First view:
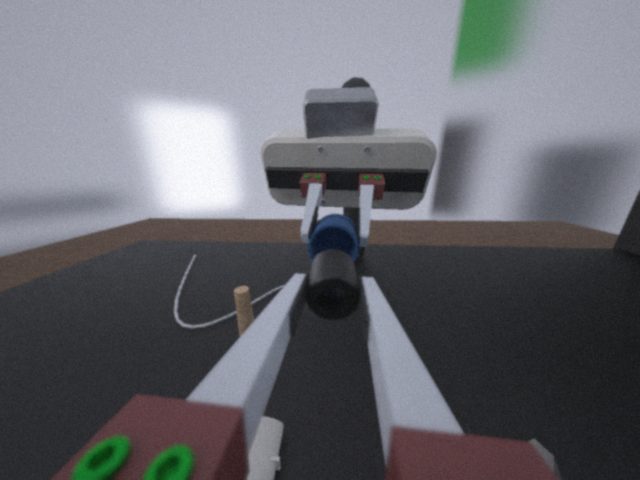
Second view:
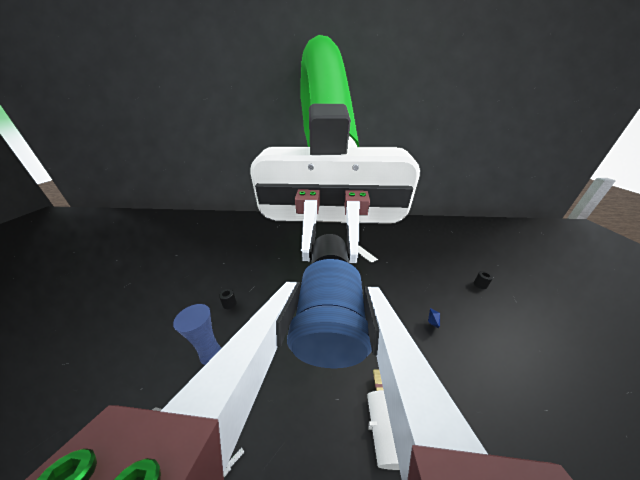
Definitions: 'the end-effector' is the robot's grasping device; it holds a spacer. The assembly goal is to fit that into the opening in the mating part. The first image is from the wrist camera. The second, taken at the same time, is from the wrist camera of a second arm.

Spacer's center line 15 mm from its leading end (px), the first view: (332, 288)
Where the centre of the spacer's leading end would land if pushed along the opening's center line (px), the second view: (329, 288)
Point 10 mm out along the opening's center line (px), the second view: (332, 263)
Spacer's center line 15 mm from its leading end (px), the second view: (329, 254)
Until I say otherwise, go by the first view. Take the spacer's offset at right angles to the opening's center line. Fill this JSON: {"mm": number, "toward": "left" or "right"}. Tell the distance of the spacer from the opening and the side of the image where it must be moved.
{"mm": 1, "toward": "left"}
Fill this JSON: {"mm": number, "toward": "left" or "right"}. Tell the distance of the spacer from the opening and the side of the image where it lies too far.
{"mm": 1, "toward": "right"}
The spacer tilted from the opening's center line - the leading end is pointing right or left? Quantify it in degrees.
4.1° left
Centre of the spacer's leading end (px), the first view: (332, 268)
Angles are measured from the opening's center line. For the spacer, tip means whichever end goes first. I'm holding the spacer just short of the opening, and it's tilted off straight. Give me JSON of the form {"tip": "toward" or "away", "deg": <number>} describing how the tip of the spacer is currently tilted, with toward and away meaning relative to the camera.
{"tip": "toward", "deg": 8.1}
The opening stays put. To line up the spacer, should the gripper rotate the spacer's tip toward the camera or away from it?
Rotate the tip 8.1° away from the camera.
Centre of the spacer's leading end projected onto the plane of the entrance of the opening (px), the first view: (334, 260)
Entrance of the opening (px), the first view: (332, 249)
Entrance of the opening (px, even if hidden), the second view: (331, 279)
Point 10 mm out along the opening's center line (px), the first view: (331, 255)
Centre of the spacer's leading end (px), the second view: (330, 271)
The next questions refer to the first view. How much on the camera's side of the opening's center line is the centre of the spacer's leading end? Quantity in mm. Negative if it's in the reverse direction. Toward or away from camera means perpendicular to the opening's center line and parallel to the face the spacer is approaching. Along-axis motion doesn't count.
-6
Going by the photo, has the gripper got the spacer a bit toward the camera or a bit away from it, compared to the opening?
A bit away from the camera, 6 mm.
